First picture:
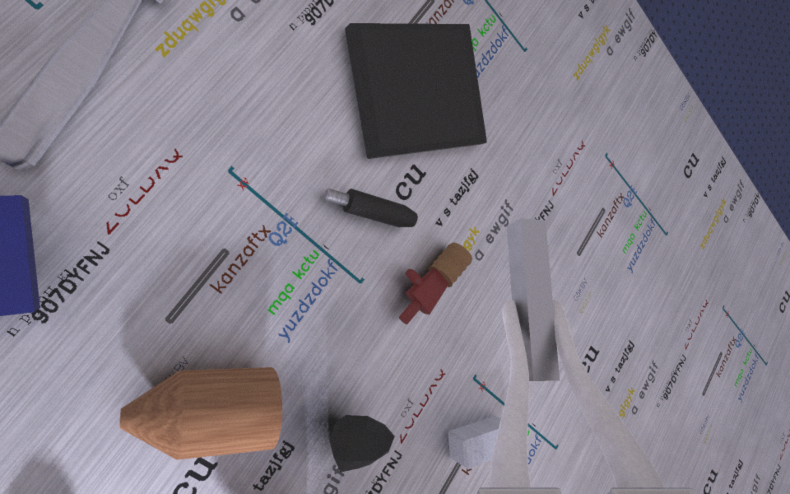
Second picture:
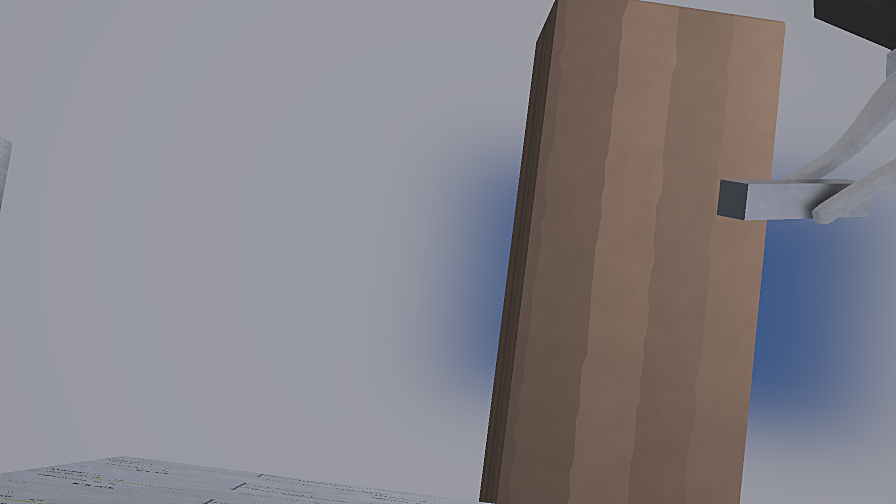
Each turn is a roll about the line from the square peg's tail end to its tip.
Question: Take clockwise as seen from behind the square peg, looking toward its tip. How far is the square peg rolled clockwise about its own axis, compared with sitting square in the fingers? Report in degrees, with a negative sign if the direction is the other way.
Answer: 17
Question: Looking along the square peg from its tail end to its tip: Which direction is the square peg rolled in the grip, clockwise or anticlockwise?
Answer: Clockwise
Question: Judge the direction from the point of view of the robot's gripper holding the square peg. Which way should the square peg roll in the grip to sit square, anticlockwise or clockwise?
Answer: Anticlockwise
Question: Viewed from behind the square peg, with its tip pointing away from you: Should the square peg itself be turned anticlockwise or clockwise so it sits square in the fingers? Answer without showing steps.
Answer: Anticlockwise
